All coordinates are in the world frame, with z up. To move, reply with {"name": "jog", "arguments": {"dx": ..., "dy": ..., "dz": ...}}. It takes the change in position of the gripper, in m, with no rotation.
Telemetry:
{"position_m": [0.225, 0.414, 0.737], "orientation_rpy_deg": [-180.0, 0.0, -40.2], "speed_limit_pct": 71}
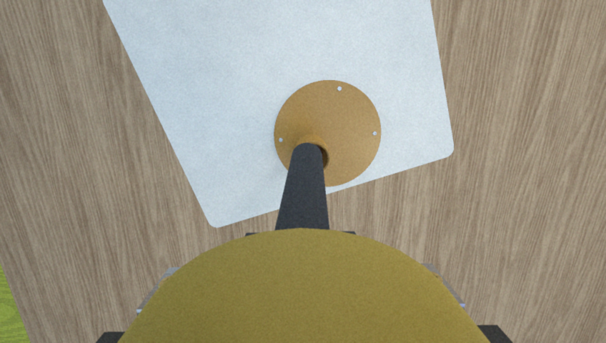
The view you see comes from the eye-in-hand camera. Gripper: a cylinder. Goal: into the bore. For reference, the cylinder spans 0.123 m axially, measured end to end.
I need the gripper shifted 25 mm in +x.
{"name": "jog", "arguments": {"dx": 0.025, "dy": 0.000, "dz": 0.000}}
